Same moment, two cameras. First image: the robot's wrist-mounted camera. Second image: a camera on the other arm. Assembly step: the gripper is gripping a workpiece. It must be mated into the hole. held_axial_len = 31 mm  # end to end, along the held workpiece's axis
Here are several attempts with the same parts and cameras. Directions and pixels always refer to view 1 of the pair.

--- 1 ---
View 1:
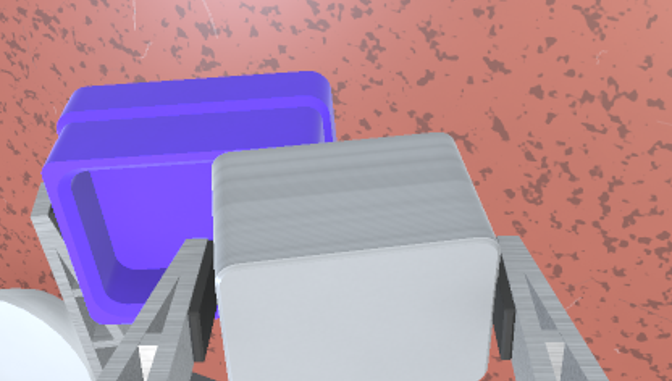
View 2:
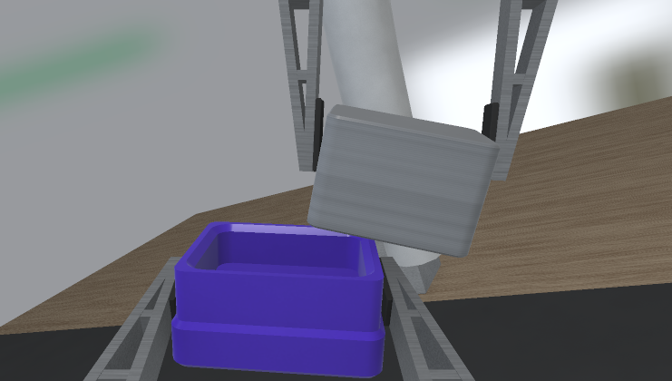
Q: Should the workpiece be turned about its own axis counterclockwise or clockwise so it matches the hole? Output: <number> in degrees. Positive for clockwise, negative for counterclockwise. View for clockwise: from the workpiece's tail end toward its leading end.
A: -4

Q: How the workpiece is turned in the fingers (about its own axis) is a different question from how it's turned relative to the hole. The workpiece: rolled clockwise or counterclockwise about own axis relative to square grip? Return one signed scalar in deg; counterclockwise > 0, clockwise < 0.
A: 0

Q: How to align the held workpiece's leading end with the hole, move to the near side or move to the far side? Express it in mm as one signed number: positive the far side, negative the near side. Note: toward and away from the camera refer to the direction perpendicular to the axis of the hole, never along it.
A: 15.9

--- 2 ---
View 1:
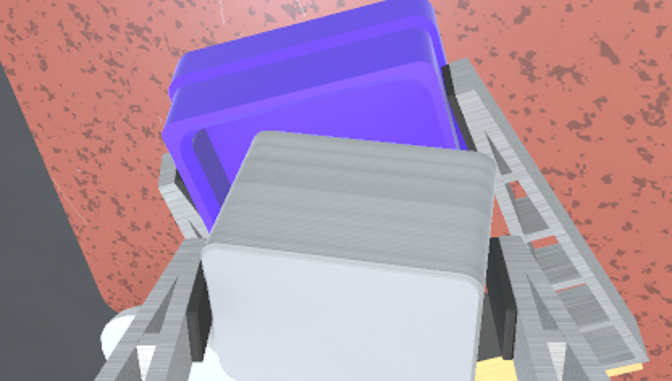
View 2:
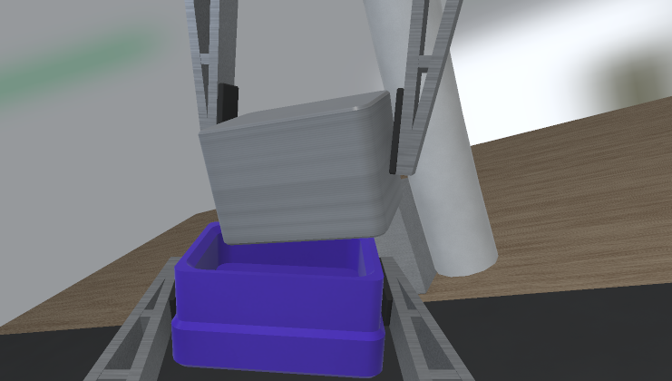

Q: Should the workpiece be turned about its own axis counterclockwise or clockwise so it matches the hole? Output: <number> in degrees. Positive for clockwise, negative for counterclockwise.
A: -15

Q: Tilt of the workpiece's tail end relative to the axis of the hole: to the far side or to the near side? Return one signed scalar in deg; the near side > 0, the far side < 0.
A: -5

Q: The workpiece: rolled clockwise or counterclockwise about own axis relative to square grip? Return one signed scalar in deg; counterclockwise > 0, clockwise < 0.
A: 0

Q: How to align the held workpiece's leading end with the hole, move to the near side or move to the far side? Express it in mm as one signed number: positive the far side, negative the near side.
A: 0.7

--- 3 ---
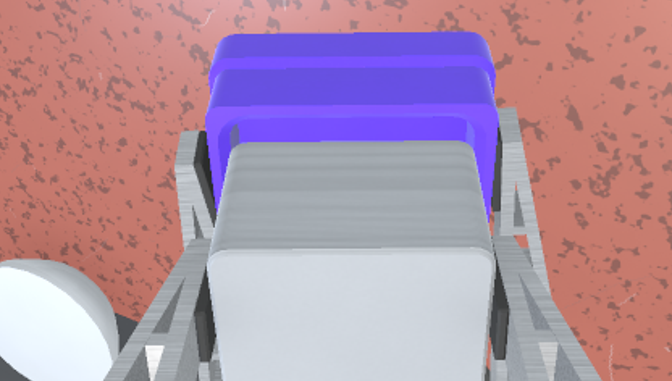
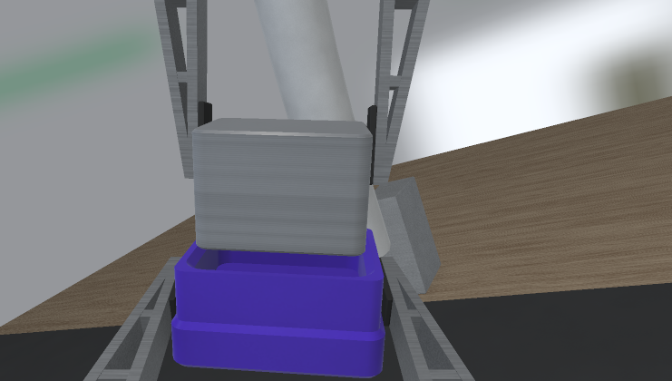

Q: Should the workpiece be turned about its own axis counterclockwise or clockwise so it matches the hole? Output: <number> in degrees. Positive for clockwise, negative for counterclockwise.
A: 0

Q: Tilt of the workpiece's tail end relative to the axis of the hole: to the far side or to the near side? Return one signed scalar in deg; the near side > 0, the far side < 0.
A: 0

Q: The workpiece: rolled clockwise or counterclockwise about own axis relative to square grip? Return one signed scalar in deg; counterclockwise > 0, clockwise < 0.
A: 0

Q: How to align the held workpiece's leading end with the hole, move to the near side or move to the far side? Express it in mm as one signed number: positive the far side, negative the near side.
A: 0.0

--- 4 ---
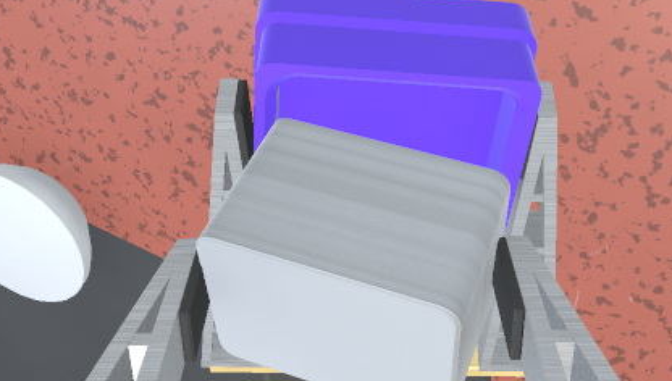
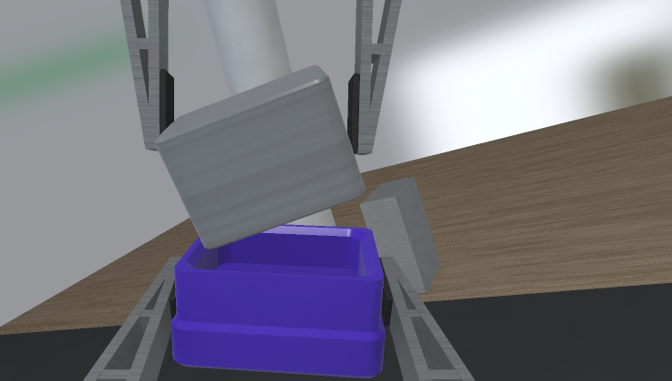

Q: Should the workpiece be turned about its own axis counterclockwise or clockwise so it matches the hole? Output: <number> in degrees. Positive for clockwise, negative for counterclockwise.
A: 6

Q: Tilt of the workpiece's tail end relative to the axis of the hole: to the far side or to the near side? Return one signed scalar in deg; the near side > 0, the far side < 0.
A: -4

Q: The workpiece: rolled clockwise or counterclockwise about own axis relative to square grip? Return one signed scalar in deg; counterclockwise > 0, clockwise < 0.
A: 1

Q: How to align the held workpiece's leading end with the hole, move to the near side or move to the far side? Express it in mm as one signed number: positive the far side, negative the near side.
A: 0.4

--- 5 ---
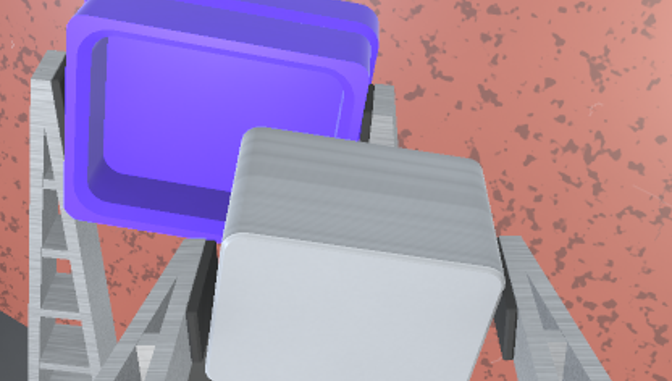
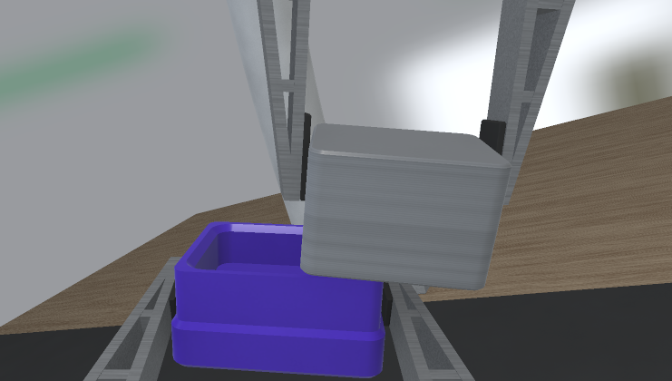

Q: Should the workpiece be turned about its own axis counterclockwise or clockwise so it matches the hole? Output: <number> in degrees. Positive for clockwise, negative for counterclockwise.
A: 0

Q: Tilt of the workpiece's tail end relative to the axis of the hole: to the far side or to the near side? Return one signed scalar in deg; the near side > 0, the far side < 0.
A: -4

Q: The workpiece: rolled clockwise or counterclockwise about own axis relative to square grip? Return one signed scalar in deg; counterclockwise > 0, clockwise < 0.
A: -11

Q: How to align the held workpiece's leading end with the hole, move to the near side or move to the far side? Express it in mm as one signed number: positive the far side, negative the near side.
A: -7.3
